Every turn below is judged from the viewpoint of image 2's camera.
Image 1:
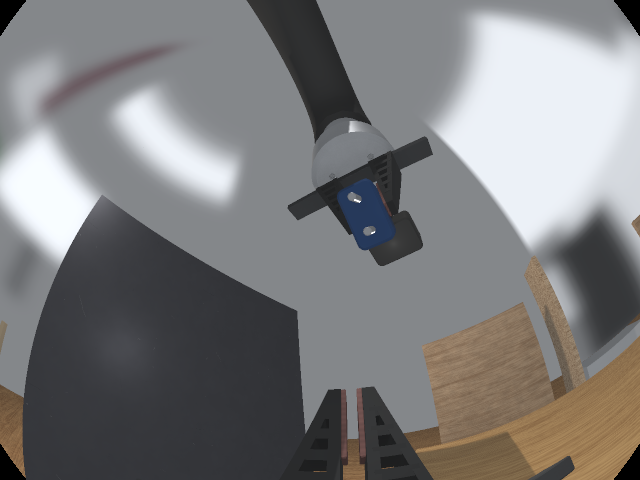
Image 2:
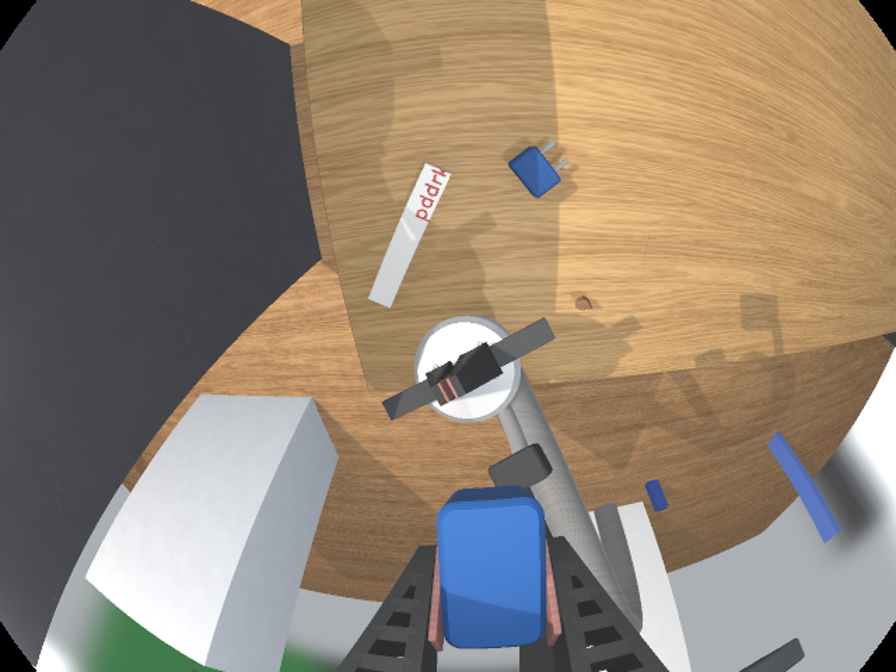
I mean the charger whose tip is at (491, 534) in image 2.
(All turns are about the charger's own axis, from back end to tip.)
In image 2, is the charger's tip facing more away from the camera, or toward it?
away
